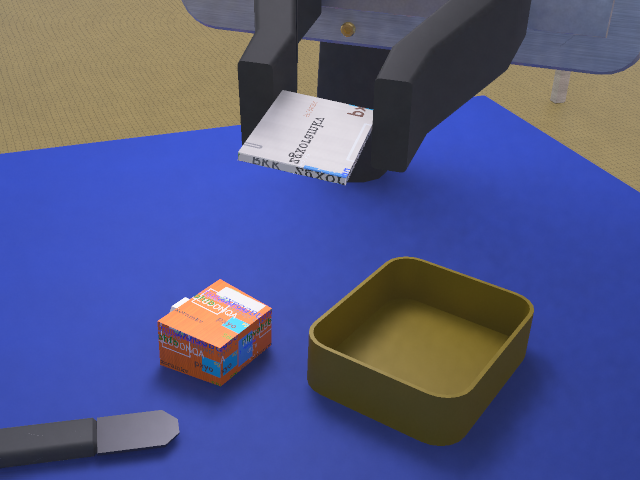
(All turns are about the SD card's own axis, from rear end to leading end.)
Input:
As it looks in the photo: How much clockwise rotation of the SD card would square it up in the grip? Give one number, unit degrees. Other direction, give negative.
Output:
-5
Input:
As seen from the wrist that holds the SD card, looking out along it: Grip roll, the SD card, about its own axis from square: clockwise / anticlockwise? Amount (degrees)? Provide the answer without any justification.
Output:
Anticlockwise, 5°
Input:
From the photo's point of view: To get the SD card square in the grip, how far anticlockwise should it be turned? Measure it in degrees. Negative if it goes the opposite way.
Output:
5
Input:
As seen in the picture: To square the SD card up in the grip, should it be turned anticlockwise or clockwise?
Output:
Anticlockwise
